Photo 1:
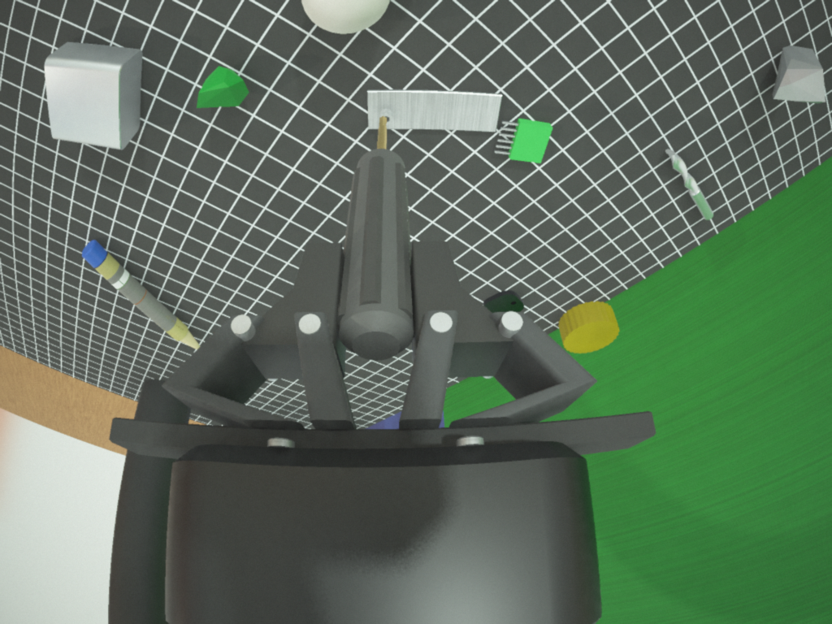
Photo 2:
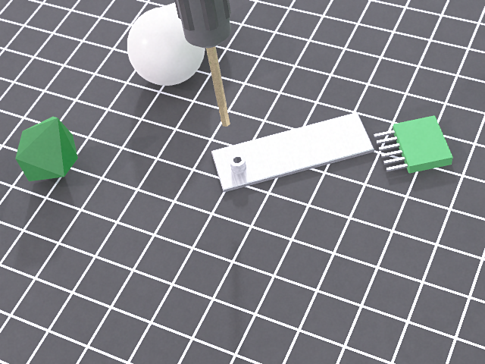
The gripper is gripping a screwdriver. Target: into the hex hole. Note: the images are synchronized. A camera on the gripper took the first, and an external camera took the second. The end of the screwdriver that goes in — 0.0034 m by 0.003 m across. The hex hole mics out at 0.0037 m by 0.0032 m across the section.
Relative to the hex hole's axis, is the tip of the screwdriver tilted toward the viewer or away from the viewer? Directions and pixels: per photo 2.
toward

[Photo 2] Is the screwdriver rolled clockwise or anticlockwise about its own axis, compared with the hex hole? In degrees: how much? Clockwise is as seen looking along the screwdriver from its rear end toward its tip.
Can't tell exactly from this view: somewhere between 19° clockwise and 16° anticlockwise. A closer look or another angle would help.

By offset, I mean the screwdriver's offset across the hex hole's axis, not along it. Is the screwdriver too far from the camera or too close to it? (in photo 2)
Too far from the camera, by 7.3 mm.

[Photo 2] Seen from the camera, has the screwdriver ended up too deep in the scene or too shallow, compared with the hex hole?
Too deep
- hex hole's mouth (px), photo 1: x=386, y=119
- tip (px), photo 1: x=383, y=119
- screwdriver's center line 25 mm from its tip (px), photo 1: x=381, y=144
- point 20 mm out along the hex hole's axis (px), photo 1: x=385, y=141
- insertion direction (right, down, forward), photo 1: [-0.04, -0.81, 0.59]
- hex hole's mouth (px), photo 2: x=237, y=159
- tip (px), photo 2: x=225, y=124
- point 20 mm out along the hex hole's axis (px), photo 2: x=231, y=126
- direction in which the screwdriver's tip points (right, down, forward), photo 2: [0.13, 0.67, 0.73]
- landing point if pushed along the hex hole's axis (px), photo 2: x=230, y=146
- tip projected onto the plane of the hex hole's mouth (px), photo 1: x=383, y=105
